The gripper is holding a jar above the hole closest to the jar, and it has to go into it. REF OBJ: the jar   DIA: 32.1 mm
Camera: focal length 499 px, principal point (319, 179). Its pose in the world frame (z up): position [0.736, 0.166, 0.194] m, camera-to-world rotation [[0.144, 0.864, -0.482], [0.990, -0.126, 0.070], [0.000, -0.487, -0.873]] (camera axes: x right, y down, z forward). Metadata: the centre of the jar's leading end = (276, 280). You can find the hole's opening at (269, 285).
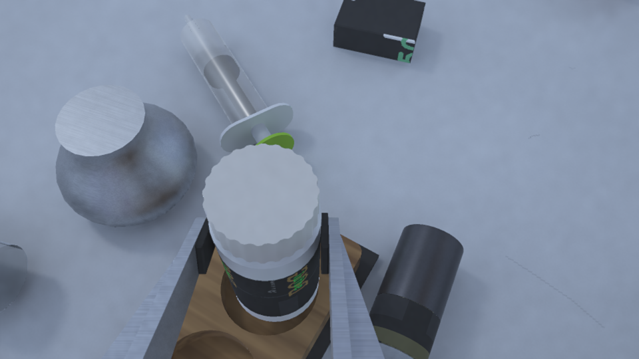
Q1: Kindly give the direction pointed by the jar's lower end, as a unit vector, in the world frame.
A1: [0.02, -0.02, -1.00]

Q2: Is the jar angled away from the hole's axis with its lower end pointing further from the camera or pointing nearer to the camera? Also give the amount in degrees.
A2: 1° nearer

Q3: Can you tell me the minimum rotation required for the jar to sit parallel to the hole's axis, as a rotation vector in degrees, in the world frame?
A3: [1, 1, 0]

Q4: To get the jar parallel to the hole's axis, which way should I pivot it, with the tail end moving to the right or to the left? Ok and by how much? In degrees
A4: 1° left

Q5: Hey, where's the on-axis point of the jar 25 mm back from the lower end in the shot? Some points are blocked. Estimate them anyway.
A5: (272, 256)

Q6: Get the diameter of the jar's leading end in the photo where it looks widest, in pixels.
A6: 74

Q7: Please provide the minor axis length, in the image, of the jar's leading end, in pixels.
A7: 70

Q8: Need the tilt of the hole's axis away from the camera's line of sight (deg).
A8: 18

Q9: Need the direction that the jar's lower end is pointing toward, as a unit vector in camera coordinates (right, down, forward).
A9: [-0.01, 0.51, 0.86]

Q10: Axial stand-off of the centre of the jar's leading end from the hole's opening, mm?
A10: 5.1 mm

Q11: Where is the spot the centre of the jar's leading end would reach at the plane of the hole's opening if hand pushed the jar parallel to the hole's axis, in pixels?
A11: (277, 284)

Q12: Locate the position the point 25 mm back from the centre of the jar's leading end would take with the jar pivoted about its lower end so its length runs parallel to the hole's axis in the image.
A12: (271, 258)

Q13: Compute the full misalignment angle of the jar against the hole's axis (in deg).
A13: 2

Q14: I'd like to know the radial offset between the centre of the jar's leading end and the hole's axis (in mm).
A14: 3.2
